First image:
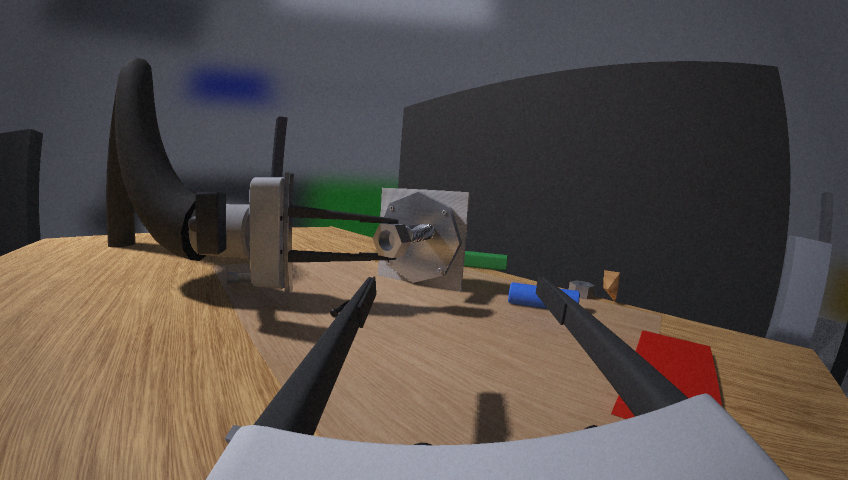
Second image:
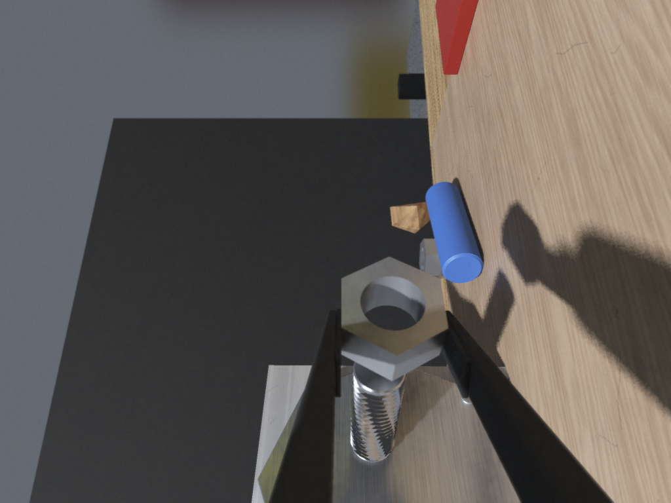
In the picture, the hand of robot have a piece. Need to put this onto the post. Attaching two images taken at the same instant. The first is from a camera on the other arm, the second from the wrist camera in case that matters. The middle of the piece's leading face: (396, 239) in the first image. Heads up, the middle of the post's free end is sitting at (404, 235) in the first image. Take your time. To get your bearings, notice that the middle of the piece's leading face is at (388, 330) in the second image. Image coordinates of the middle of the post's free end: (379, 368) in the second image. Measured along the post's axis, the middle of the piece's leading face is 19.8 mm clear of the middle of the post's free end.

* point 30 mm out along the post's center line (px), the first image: (389, 237)
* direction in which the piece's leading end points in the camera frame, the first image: [0.52, -0.09, 0.85]
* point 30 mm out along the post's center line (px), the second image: (384, 317)
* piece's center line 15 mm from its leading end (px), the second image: (392, 305)
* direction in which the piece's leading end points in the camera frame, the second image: [0.01, 0.64, 0.77]
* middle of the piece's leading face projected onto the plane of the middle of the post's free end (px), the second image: (384, 363)
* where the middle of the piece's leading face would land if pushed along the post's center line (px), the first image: (406, 237)
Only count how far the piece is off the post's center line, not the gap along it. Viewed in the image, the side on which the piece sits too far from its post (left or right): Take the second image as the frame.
Right
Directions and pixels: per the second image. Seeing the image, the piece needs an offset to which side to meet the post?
The left
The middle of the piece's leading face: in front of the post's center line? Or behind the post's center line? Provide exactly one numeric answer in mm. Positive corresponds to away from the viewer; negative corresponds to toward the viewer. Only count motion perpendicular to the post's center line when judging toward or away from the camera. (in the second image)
2.7
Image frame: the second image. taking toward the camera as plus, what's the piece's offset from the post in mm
-2.7 mm
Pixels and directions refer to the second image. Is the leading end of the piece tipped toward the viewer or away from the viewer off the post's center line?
away
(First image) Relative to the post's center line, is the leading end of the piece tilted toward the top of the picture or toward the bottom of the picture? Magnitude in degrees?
down, 1°
